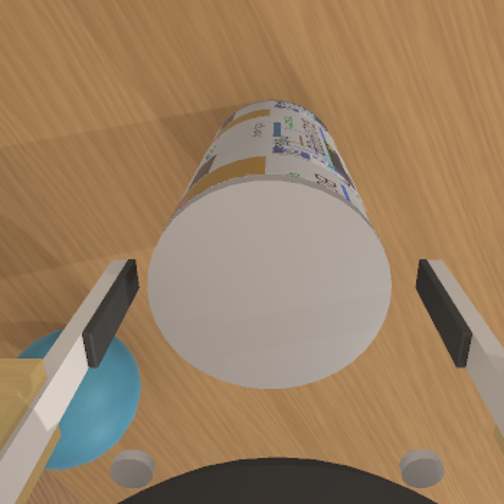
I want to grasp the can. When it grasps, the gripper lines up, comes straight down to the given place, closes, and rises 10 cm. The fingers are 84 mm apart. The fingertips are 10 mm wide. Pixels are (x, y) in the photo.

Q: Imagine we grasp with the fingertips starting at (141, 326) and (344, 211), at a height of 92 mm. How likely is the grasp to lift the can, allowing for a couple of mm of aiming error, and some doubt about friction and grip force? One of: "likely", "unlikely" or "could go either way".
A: unlikely
